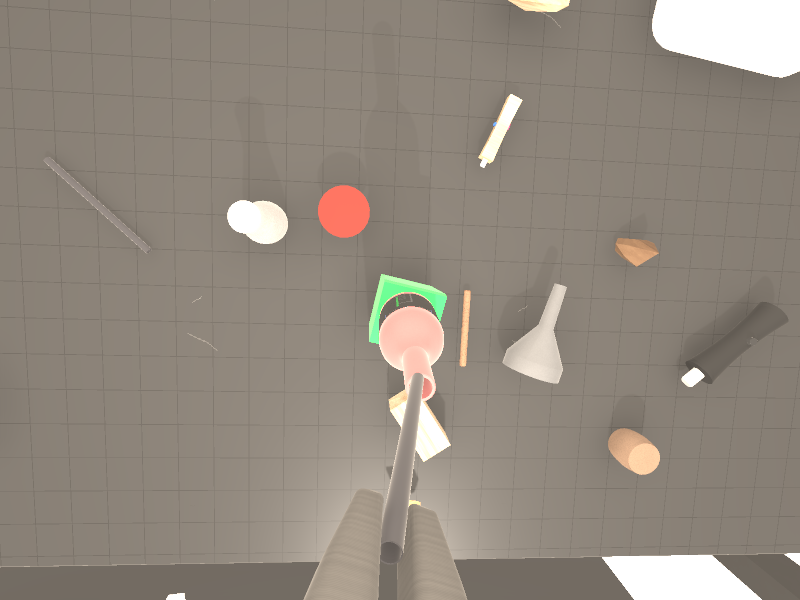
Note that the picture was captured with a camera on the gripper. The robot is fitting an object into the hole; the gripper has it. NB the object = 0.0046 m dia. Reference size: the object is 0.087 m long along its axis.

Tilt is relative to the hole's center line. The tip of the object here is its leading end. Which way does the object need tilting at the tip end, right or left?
Left
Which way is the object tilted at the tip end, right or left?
Right
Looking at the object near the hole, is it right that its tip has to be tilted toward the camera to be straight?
Yes
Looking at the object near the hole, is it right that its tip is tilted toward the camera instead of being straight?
No
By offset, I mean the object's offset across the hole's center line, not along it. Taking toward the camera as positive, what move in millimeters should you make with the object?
-9 mm
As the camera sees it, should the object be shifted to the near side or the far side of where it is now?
the far side
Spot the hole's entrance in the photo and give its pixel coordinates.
(420, 388)
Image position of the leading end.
(417, 378)
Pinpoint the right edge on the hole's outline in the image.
(432, 386)
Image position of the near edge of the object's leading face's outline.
(416, 372)
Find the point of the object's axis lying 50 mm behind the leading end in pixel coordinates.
(406, 445)
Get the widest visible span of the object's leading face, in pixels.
13 px
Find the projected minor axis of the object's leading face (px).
12 px
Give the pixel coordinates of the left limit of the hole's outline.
(408, 390)
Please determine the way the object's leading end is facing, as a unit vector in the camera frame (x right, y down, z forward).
[0.09, -0.16, 0.98]
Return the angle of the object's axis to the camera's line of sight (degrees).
20°
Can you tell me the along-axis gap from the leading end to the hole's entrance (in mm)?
10 mm
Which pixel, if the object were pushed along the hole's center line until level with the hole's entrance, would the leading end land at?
(415, 367)
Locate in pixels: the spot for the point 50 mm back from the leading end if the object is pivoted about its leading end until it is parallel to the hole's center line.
(432, 461)
